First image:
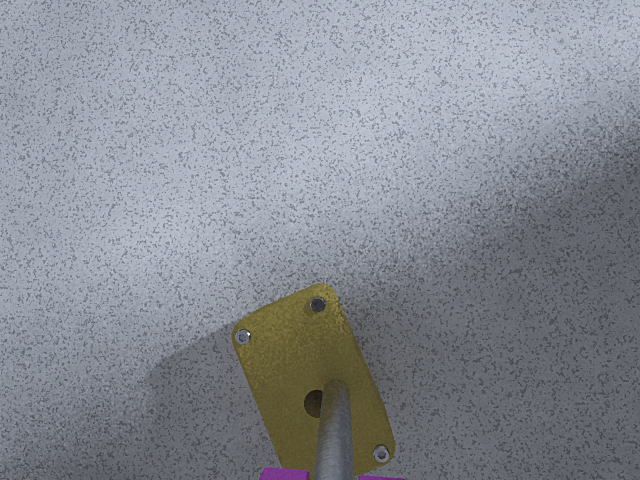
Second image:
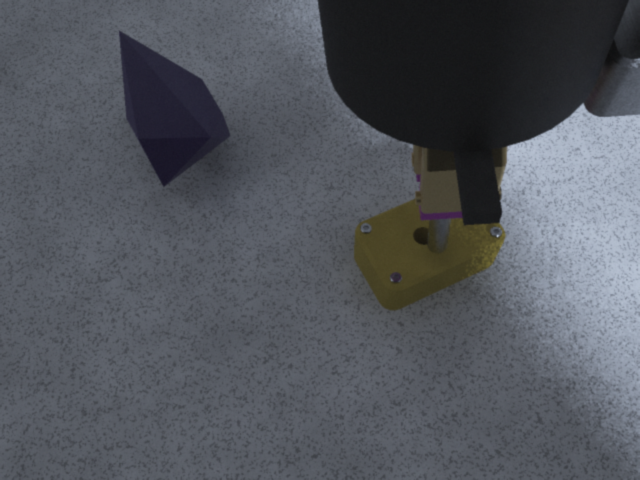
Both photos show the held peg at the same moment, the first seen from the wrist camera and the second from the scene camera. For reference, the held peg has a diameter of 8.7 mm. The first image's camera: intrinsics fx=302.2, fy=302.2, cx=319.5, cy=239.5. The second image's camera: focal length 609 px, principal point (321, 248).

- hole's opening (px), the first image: (317, 403)
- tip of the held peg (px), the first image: (336, 392)
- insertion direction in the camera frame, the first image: [0.07, 0.05, 1.00]
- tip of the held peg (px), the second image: (437, 244)
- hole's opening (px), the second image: (423, 235)
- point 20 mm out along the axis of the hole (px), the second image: (429, 212)
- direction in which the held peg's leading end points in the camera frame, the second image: [0.11, 0.48, 0.87]
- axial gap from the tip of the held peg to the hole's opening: 2.5 mm
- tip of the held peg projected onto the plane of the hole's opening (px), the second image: (436, 247)
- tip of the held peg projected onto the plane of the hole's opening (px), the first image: (336, 388)
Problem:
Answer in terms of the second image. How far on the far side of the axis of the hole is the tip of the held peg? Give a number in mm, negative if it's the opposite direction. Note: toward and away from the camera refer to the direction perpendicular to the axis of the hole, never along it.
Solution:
-4.0
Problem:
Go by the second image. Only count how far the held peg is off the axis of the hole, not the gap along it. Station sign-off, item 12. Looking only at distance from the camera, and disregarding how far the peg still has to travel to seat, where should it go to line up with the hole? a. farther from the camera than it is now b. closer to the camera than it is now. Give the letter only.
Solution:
a
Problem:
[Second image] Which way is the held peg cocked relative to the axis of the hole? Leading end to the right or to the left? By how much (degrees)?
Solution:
right, 5 degrees
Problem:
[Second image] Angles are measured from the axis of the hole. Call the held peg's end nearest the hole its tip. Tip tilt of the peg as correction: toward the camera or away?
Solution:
As correction, the tip should be tilted 2° toward the camera.
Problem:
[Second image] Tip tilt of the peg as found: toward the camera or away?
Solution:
As found, the tip is tilted 2° away from the camera.
